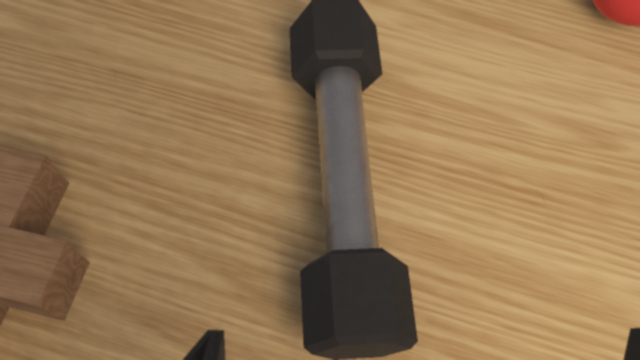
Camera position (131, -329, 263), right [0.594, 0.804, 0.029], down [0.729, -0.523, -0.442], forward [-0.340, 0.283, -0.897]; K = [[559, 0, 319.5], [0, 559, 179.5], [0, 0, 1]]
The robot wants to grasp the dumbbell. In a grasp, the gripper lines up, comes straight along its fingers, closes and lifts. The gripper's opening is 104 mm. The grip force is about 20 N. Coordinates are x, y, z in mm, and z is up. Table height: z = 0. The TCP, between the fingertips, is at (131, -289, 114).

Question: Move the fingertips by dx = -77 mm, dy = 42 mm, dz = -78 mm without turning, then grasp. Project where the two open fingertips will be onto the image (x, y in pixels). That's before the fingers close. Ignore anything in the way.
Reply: (233, 180) and (463, 181)

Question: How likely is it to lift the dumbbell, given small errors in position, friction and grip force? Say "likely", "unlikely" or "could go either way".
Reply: unlikely
